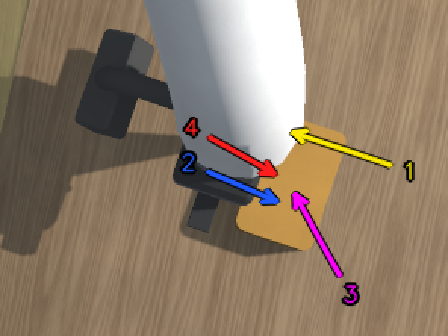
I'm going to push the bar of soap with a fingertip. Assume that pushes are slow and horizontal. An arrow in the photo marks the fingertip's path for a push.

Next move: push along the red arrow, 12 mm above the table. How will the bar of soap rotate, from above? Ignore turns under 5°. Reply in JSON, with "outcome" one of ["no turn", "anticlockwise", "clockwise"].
{"outcome": "no turn"}
